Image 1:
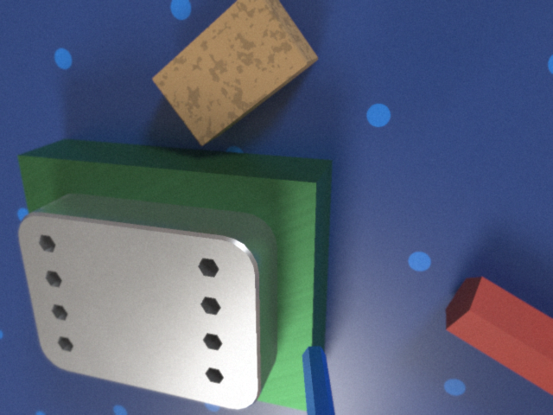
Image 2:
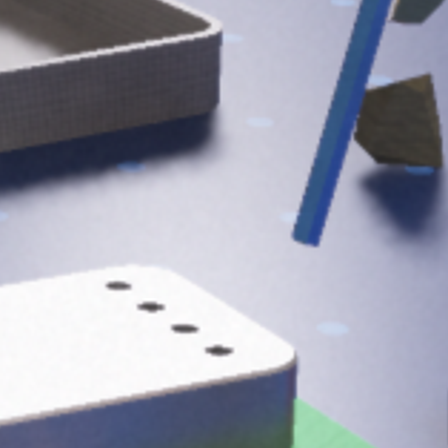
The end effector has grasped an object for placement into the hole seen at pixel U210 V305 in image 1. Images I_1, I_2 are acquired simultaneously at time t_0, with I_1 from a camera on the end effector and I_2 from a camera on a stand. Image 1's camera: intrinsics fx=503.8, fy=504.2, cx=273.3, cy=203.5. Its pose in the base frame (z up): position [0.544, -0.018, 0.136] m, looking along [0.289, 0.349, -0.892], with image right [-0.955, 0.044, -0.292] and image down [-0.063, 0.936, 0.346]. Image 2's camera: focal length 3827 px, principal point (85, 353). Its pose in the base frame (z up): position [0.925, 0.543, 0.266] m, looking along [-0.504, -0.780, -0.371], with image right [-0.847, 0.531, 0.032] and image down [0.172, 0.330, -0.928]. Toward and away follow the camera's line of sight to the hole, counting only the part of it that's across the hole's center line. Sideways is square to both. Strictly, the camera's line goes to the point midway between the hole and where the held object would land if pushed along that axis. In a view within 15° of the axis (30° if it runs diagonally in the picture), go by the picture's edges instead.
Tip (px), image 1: (313, 354)
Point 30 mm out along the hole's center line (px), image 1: (149, 386)
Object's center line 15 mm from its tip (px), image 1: (319, 402)
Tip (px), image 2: (304, 242)
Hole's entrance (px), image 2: (151, 307)
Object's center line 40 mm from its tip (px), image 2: (372, 13)
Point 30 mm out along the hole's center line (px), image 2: (158, 134)
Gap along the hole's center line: 7.9 mm
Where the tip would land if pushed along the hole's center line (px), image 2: (301, 286)
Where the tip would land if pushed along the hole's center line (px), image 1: (321, 333)
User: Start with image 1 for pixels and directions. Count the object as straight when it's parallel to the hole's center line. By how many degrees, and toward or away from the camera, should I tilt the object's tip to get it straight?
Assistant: 8.6 degrees, toward the camera.
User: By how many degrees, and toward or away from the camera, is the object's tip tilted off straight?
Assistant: 8.6 degrees, away from the camera.
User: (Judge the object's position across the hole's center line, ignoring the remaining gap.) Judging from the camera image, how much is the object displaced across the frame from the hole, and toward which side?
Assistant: 26.7 mm toward the right
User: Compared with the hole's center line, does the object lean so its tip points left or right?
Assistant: Left
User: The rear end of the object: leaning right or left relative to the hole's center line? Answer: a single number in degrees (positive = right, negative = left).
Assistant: 14.8
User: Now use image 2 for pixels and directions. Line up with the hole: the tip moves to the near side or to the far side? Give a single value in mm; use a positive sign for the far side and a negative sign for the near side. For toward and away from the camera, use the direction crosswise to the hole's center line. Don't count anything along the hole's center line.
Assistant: -13.1
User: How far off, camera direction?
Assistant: 13.1 mm too far from the camera.
